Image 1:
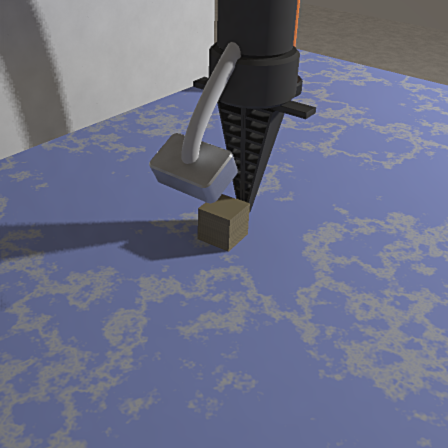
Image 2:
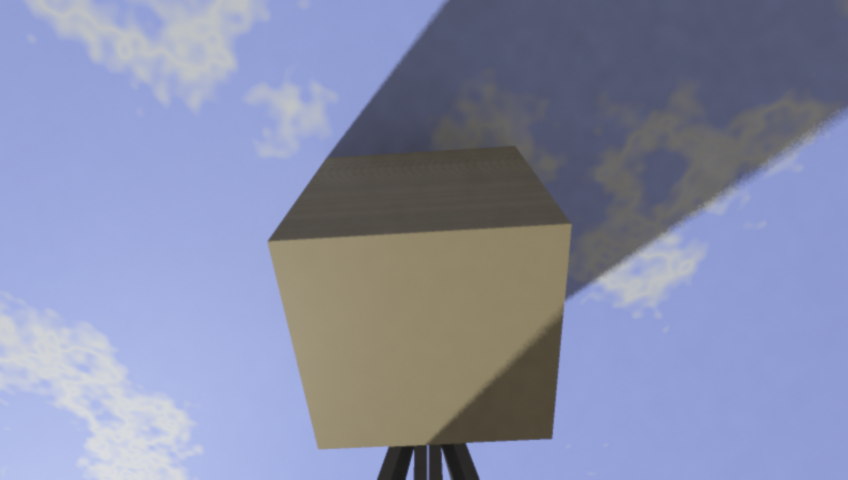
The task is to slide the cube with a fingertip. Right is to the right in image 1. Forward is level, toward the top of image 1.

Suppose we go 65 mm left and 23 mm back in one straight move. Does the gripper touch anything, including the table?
Yes
